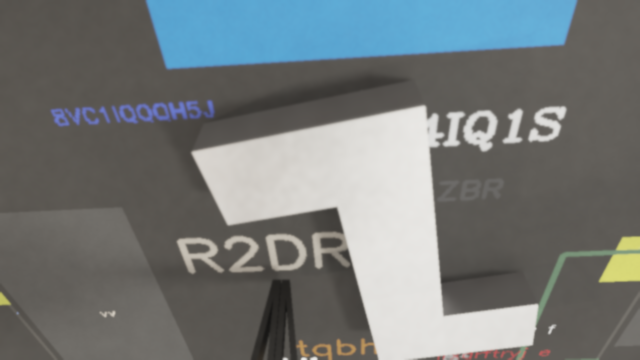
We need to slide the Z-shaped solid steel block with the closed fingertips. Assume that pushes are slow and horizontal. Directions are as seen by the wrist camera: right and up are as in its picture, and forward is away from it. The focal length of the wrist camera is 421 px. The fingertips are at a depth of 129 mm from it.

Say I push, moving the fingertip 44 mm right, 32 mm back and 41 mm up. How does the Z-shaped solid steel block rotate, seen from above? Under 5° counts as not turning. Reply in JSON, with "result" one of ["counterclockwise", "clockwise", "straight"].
{"result": "clockwise"}

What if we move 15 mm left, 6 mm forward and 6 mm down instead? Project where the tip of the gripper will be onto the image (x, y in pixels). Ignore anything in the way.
(236, 300)
